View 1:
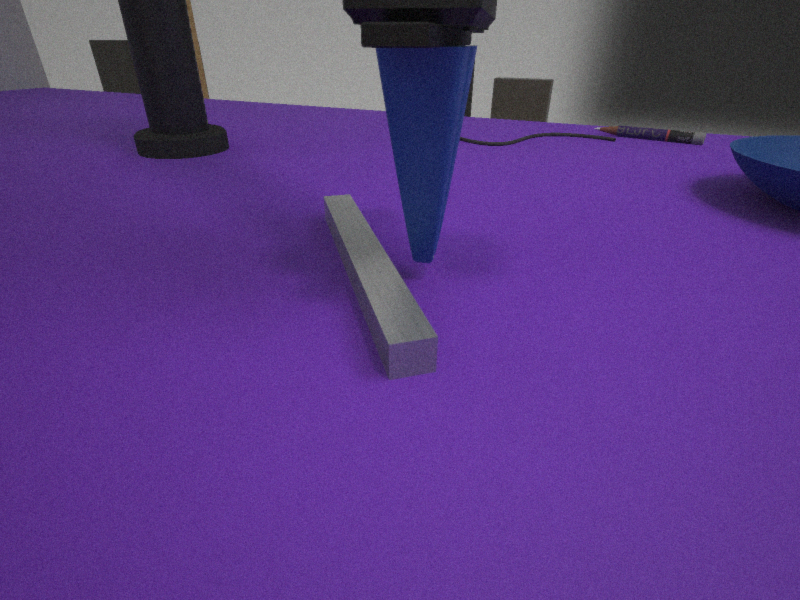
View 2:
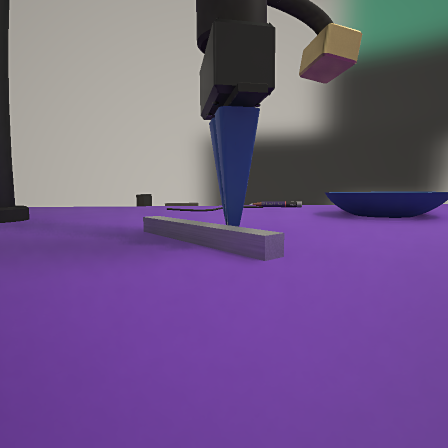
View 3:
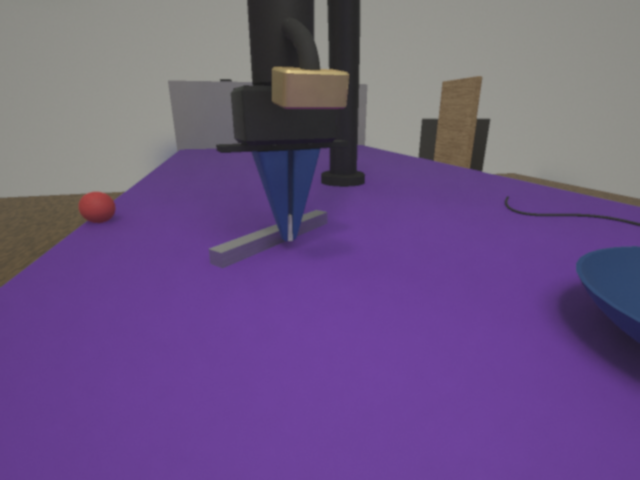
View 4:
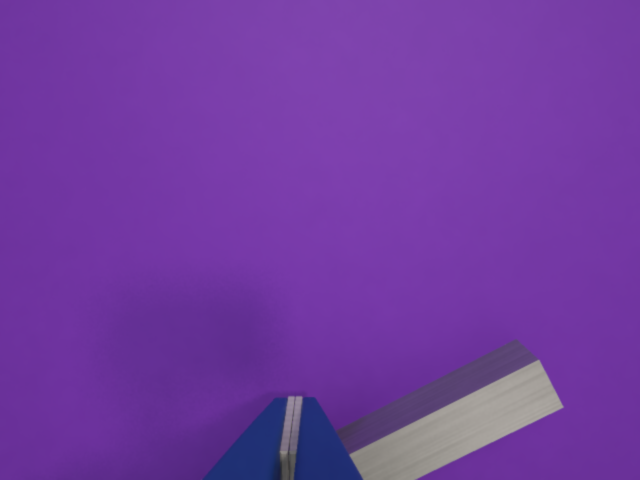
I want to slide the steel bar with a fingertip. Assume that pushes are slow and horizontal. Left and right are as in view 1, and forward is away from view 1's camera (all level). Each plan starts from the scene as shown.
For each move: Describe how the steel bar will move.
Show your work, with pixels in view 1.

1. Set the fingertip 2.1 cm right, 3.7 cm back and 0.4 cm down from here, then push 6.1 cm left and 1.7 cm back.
Center of mass: (363, 258)
Path: (477, 304) to (325, 325)
Looking along the push, its line passes 5.5 cm left of the center of mass.
Pushing on the left turns it clockwise.
Answer: It slides, and turns clockwise by about 25° (seen from above).

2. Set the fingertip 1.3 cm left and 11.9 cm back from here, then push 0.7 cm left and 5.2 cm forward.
Center of mass: (363, 258)
Path: (395, 451) to (377, 336)
The line of the push goes through the center of mass.
That leaves almost no lever to turn it.
Answer: It slides along with almost no turn.
